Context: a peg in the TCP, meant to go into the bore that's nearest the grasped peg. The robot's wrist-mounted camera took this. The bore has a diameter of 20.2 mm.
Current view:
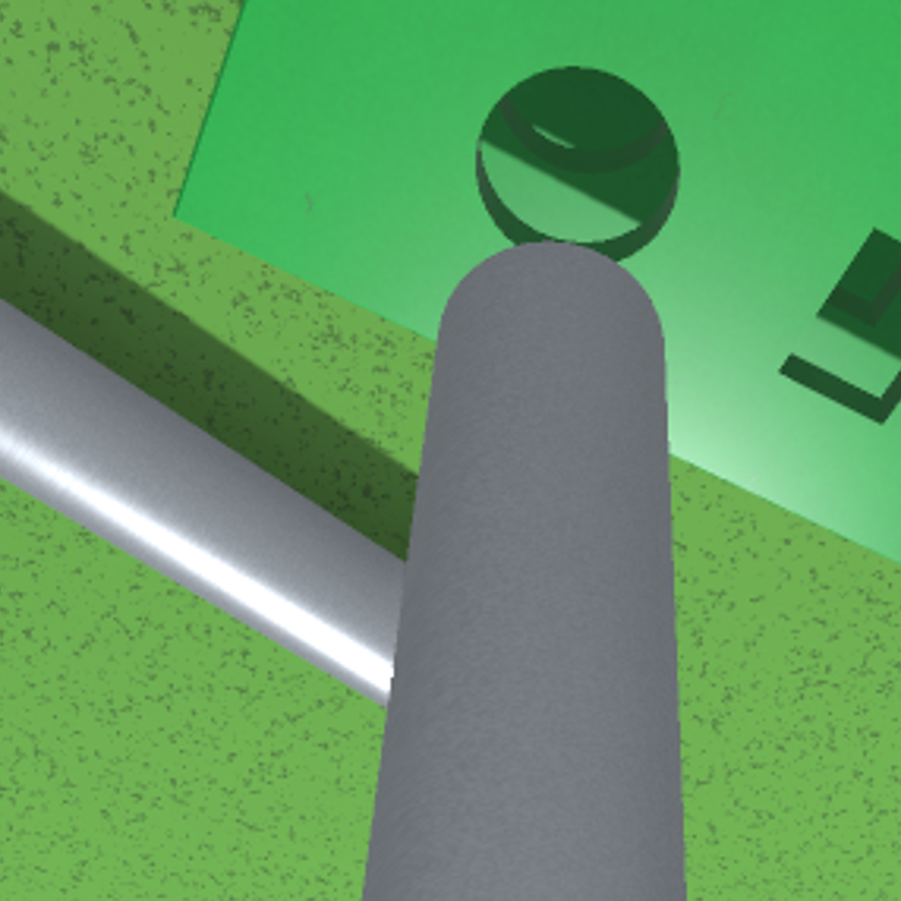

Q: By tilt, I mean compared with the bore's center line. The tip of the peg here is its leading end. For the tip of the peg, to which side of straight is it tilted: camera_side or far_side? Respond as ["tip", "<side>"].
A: ["tip", "far_side"]
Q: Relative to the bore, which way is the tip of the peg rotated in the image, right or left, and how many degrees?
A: Left, 2.2 degrees
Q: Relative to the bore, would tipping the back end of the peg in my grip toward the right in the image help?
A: No
